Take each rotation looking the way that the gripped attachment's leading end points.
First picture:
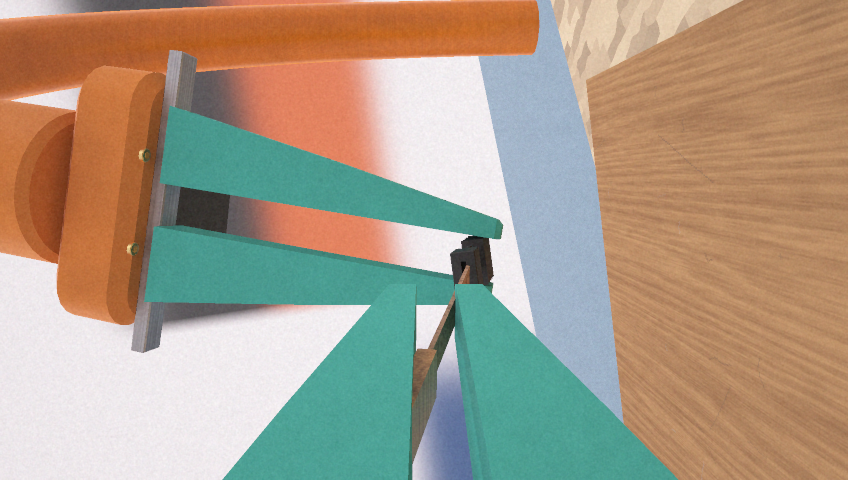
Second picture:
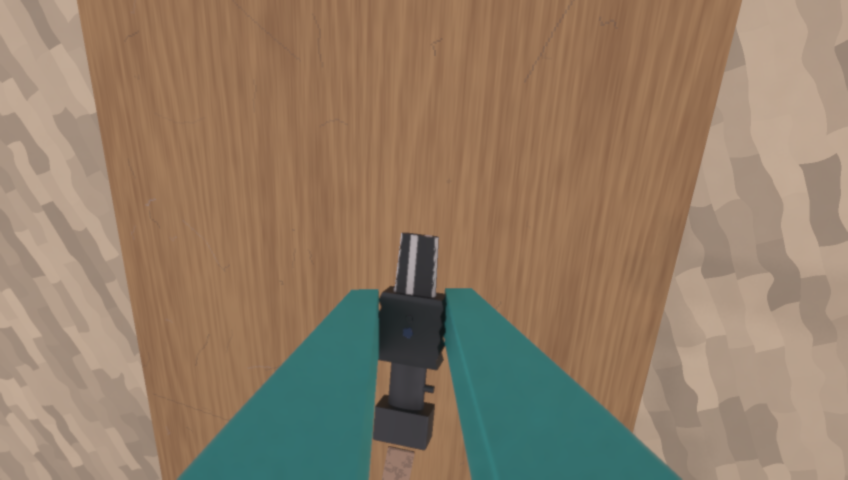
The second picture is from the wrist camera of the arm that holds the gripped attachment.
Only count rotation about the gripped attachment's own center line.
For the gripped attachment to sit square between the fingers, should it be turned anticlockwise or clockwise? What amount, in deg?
16° anticlockwise
